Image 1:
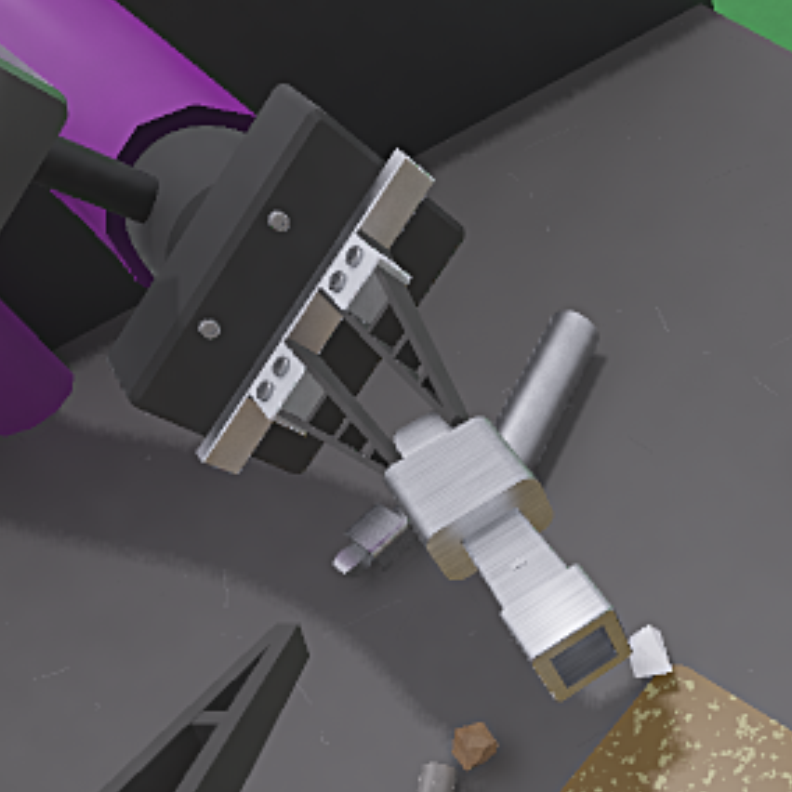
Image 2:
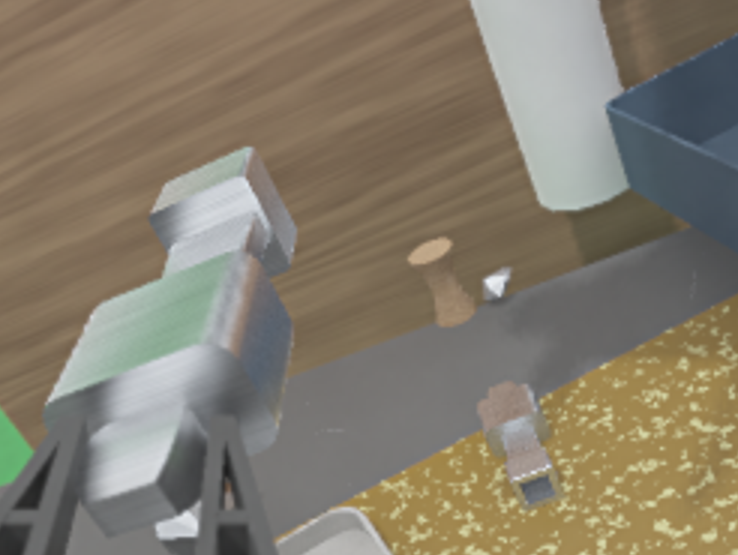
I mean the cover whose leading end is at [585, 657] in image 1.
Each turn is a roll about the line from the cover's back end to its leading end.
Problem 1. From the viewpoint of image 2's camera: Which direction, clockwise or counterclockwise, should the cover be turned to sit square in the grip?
Clockwise
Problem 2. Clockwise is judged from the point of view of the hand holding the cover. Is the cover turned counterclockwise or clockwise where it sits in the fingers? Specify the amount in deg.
26 degrees counterclockwise
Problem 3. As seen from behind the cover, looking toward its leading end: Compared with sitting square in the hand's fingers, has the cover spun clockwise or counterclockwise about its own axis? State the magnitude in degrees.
26 degrees counterclockwise
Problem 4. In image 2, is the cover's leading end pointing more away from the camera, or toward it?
Away
